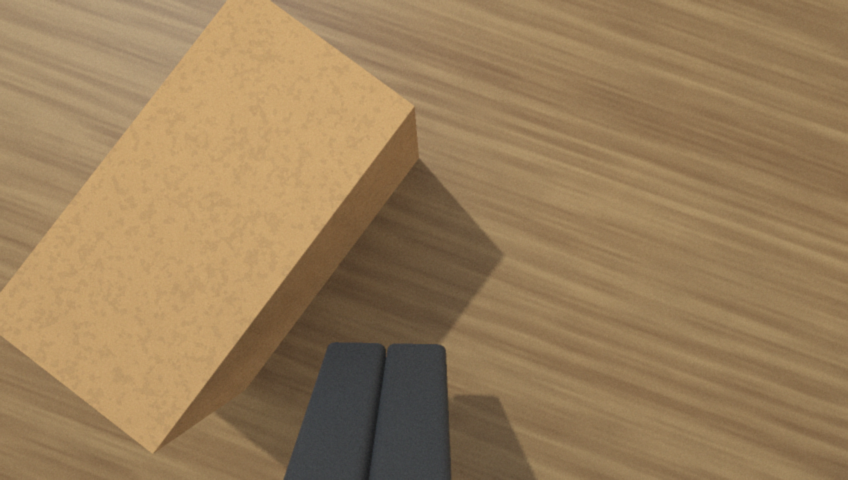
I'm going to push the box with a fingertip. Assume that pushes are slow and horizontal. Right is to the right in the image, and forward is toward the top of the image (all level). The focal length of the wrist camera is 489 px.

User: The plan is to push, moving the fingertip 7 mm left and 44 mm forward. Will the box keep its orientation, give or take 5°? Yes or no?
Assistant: No

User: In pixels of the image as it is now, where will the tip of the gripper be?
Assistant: (354, 150)

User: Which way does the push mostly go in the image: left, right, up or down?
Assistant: up

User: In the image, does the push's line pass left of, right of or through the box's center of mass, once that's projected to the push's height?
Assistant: Right of it
